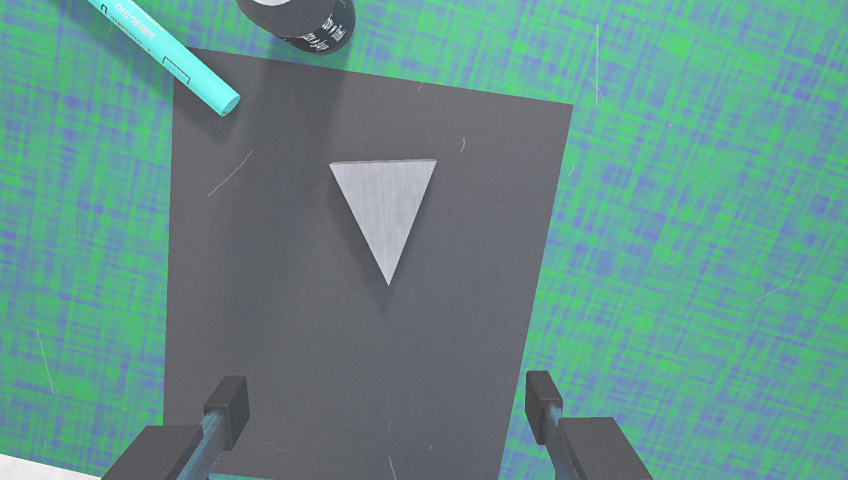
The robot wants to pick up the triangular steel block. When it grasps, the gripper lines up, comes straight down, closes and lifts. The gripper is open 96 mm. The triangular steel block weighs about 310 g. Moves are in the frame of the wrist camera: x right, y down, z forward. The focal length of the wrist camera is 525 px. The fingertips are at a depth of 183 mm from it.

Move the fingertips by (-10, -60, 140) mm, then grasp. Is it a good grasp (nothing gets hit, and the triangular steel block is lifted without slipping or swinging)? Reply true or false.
true

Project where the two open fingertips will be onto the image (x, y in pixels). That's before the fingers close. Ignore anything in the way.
(308, 230) and (465, 228)

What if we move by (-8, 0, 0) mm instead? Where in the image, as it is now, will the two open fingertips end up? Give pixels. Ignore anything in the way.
(224, 396) and (500, 391)

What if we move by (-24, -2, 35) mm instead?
(219, 365) and (451, 361)

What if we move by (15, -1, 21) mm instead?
(306, 378) and (553, 374)

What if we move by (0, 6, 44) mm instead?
(282, 379) and (505, 375)

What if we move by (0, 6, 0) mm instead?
(248, 414) and (525, 409)

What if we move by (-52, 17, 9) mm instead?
(112, 435) and (377, 430)

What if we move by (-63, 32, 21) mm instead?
(102, 463) and (351, 458)

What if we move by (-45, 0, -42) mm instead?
(24, 444) and (386, 437)
